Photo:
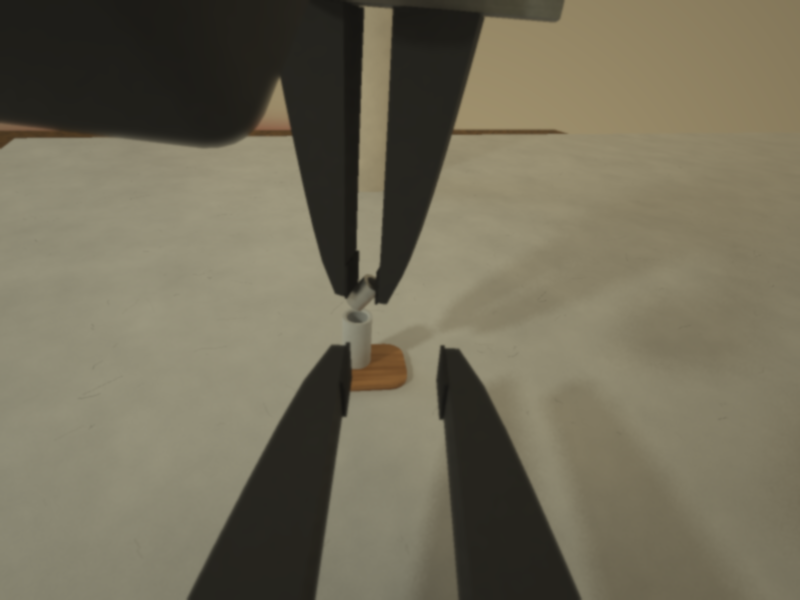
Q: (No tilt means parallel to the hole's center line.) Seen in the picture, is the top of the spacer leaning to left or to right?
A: right
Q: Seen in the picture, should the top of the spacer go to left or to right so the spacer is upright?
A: left
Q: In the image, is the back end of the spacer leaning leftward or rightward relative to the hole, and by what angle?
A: Rightward, 33°
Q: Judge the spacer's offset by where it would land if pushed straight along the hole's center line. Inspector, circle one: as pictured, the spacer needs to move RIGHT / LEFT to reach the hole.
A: Right
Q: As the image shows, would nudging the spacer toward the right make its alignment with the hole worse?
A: No
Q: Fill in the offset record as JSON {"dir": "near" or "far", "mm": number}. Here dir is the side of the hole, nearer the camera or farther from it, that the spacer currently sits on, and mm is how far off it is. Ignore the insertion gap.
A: {"dir": "near", "mm": 4.0}
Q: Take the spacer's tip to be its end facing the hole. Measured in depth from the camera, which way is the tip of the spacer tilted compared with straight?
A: Away from the camera
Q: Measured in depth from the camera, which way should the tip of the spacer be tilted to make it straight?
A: Toward the camera
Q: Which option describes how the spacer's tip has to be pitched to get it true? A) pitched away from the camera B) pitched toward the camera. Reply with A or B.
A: B
